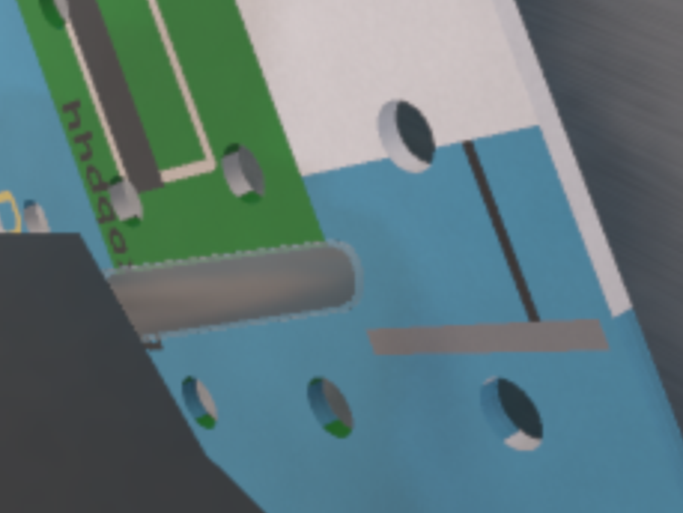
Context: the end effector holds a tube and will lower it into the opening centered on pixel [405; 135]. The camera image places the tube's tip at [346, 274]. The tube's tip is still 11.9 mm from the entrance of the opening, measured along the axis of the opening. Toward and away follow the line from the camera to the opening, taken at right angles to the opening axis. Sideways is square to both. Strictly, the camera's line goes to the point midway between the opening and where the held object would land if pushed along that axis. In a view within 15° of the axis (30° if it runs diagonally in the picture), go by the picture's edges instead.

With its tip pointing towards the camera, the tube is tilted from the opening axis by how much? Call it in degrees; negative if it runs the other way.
+5
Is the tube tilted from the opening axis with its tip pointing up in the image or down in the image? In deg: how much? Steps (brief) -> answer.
Tip at [346, 274]
20 mm back along its center line: [189, 296]
If it were straight, that would be at [211, 338]
The difference has a component of 46.7 px up in the image
At about 9.28 px/mm, that's 46.7 / 9.28 = 5.0 mm
Its tail end leans asin(5.0 / 20) = 14° that way, so its tip points down in the image
=> Down, 14°
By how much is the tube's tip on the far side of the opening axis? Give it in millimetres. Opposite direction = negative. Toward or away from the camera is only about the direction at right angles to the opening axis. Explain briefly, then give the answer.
Tip at [346, 274], opening at [405, 135]
Gap along the axis ≈ 11.9 mm
Pushed straight in, it lands at [419, 239]
Its miss has a component of 33.7 px away from the camera
Scale that way ≈ 5.56 px/mm
Offset = 33.7 / 5.56 = 6.1 mm
=> +6.1
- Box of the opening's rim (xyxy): [377, 99, 434, 172]
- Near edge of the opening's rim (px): [428, 124]
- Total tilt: 15°
